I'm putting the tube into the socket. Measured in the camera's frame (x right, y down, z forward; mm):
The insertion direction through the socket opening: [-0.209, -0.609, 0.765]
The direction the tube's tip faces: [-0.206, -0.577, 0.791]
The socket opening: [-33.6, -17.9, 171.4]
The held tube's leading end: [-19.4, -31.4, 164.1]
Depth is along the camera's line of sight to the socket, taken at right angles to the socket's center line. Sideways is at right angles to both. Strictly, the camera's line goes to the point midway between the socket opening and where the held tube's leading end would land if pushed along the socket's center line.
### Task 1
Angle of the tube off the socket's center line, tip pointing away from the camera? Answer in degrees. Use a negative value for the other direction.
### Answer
2
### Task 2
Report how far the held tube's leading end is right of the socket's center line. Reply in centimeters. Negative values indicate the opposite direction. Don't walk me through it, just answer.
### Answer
1.5
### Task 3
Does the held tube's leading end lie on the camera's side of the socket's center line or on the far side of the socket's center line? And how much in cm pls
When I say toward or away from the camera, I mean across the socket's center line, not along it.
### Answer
Camera's side, 1.4 cm
